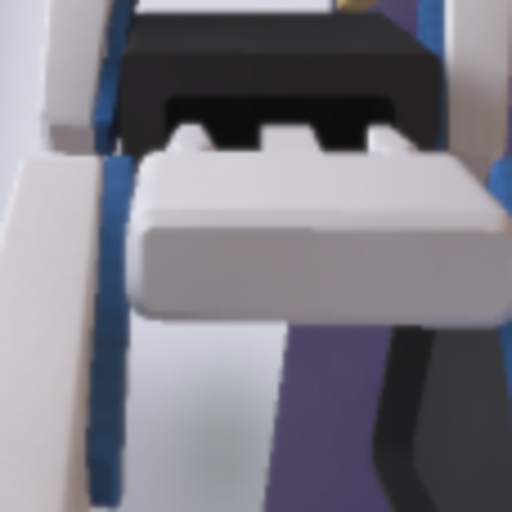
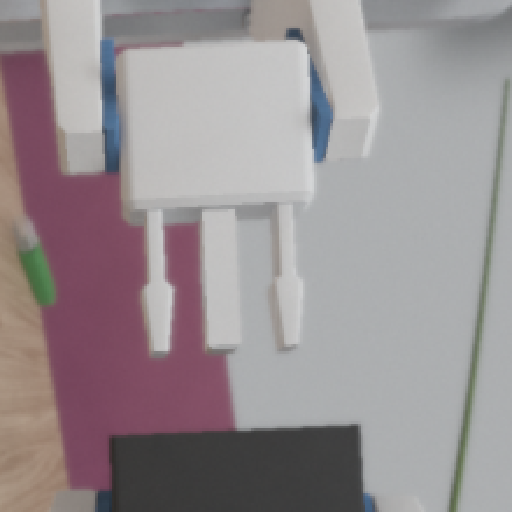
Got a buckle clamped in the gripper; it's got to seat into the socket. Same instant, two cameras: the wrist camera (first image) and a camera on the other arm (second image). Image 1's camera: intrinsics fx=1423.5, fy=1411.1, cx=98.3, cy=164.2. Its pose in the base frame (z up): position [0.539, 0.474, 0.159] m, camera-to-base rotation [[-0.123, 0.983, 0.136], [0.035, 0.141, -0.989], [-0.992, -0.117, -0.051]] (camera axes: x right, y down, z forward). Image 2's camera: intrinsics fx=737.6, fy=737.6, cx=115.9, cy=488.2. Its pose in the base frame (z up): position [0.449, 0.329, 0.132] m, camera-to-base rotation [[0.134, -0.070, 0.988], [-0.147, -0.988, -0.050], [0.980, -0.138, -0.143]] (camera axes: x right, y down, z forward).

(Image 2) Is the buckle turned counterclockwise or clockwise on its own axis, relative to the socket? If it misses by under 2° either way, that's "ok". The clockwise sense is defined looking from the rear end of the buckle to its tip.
ok
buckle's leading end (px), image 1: (285, 152)
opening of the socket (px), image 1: (278, 126)
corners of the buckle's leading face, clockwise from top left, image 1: (179, 125), (393, 127), (391, 178), (178, 176)
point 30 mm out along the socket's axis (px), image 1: (299, 190)
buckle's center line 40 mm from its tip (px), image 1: (322, 266)
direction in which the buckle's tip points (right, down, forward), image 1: [0.07, -0.20, 0.98]
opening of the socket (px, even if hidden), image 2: (227, 434)
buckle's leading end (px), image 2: (223, 351)
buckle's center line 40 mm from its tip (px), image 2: (209, 66)
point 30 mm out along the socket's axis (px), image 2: (217, 219)
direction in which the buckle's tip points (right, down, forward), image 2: [0.05, 1.00, -0.01]
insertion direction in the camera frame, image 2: [0.05, 1.00, -0.01]
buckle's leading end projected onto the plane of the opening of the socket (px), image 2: (227, 434)
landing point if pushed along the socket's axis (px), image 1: (278, 130)

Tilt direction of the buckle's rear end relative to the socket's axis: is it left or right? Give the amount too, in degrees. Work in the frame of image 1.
0°
